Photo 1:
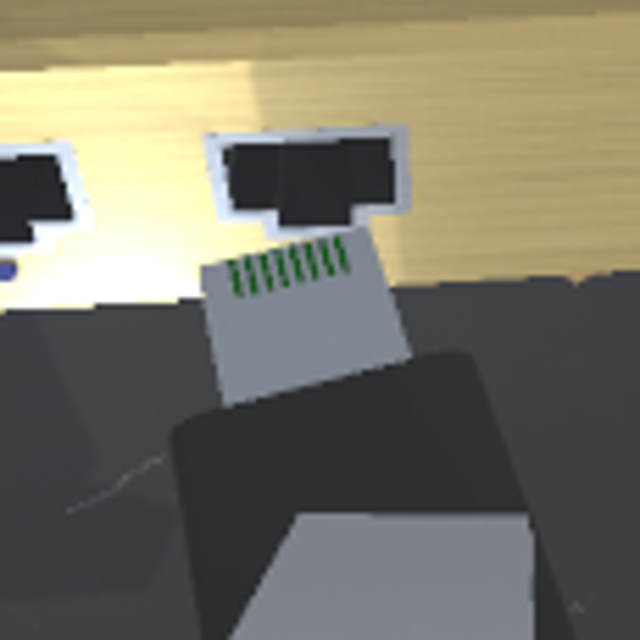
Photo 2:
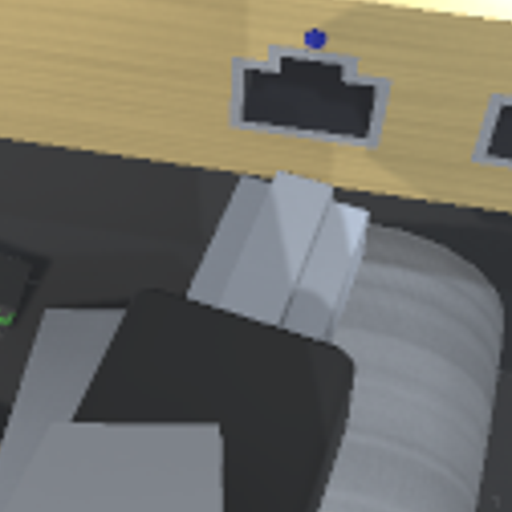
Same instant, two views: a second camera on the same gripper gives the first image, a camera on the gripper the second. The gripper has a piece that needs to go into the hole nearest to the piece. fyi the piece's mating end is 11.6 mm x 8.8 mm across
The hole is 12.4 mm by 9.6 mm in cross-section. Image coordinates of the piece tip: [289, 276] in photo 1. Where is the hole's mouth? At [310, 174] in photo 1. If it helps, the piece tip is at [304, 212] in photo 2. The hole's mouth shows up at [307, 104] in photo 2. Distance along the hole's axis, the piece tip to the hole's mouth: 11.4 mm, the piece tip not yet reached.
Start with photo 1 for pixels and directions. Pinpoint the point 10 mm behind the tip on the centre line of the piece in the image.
[318, 385]

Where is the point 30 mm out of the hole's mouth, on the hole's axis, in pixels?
[309, 528]

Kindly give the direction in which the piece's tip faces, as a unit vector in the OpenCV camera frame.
[-0.32, -0.65, 0.69]

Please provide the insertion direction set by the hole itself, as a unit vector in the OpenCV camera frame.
[-0.12, -0.71, 0.69]

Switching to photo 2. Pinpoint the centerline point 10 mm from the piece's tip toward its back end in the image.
[266, 304]

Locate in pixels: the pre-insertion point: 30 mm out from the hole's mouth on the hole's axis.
[261, 384]

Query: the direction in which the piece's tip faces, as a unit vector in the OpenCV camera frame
[0.34, -0.75, 0.57]

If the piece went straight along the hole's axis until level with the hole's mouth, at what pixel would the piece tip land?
[318, 119]

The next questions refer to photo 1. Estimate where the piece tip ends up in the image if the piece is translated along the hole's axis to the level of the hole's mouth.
[291, 157]

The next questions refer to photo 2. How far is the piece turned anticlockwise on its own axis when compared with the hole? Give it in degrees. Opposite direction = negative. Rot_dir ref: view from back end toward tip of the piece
3

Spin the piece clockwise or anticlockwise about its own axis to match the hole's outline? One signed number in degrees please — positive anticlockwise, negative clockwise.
-3

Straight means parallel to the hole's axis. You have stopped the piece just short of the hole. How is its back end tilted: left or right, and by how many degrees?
Left, 11°

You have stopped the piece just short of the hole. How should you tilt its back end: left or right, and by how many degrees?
Right, 11°

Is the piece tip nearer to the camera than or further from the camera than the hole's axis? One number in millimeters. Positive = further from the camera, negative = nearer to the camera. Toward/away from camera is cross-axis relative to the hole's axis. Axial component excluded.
1.9

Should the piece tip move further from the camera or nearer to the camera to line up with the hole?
Nearer

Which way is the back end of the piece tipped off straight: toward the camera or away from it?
The back end is tipped away from the camera.
